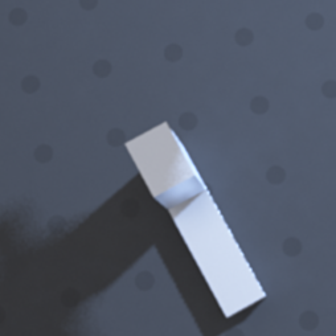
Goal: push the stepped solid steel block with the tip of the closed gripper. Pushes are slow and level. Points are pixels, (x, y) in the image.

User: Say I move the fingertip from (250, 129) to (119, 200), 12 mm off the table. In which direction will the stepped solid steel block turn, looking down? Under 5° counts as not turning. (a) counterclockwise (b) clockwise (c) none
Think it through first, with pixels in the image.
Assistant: In the image, it goes mostly left.
The center of mass is at (186, 198).
The push's line passes above the center of mass.
Pushing left, above the center of mass, turns it counterclockwise.
Answer: a
